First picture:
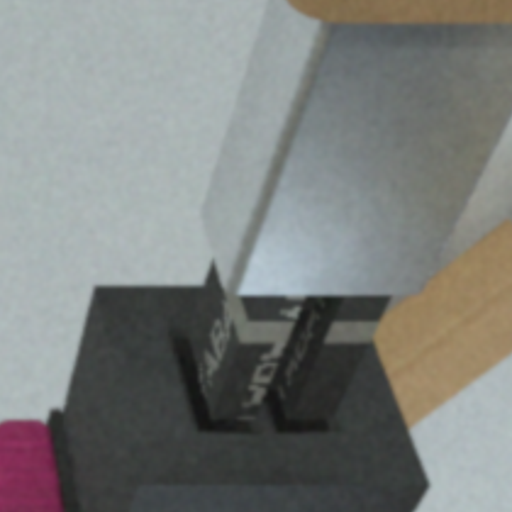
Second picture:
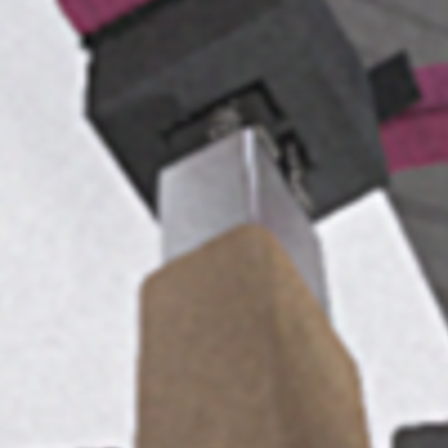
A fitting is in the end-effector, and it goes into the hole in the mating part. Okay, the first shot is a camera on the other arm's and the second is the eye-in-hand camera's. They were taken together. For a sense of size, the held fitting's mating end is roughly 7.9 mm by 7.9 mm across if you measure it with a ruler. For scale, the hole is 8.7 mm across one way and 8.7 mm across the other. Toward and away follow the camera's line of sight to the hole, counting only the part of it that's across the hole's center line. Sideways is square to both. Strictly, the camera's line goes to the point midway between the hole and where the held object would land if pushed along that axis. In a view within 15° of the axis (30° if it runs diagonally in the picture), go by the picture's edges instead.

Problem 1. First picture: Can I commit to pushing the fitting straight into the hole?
Yes. It's lined up and straight, so slide it straight in.
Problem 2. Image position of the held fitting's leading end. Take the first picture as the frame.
(256, 377)
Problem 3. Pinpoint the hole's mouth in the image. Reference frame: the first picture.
(251, 379)
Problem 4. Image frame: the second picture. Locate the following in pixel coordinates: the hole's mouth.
(239, 150)
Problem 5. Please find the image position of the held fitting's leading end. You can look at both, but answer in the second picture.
(237, 148)
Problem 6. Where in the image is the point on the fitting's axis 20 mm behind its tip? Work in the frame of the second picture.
(245, 265)
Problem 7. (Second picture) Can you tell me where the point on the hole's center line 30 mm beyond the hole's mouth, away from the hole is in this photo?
(253, 337)
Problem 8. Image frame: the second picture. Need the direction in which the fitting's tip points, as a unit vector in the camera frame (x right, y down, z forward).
[-0.10, -0.40, 0.91]
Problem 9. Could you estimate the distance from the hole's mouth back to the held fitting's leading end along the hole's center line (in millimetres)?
0
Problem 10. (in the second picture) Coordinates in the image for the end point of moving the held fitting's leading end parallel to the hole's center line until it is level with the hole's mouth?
(237, 147)
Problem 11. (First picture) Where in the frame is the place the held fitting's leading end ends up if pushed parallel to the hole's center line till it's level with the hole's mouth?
(255, 379)
